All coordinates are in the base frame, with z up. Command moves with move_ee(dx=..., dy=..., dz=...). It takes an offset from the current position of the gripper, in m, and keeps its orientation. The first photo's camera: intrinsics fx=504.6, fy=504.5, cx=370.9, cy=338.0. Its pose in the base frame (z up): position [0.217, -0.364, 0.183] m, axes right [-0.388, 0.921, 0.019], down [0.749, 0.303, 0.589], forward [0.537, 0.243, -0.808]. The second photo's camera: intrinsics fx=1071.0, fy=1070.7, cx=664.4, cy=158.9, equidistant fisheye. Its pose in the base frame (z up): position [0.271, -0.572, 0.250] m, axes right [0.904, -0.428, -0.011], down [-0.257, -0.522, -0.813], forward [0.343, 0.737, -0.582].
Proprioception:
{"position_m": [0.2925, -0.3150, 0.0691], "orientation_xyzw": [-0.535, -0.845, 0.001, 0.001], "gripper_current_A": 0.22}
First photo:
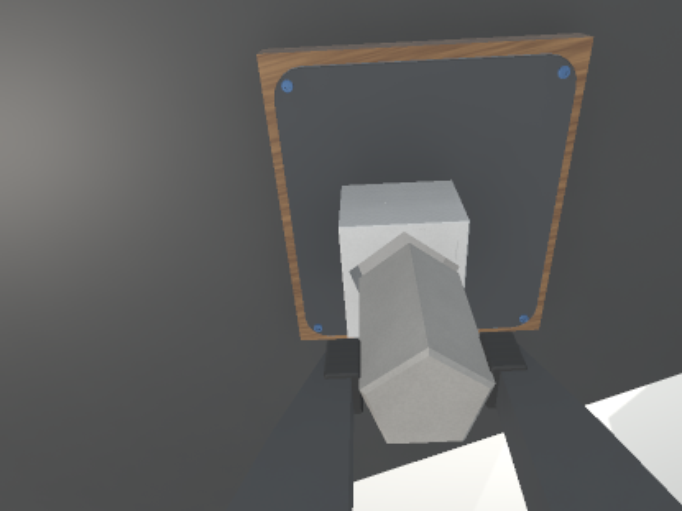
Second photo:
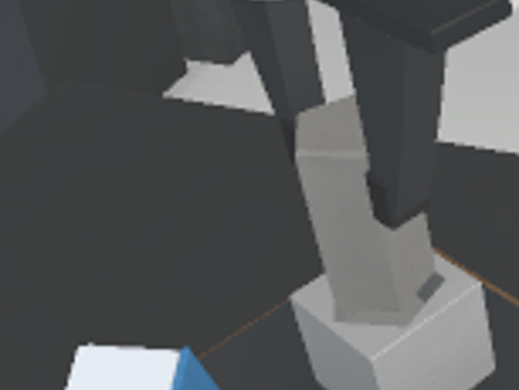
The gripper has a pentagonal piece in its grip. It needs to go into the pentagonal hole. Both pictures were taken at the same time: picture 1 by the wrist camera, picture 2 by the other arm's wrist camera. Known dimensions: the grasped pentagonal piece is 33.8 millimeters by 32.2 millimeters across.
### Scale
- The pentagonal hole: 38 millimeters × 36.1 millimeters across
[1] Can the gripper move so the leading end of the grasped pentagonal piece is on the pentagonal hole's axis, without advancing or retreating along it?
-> move_ee(dx=0.0003, dy=-0.0014, dz=0.0000)
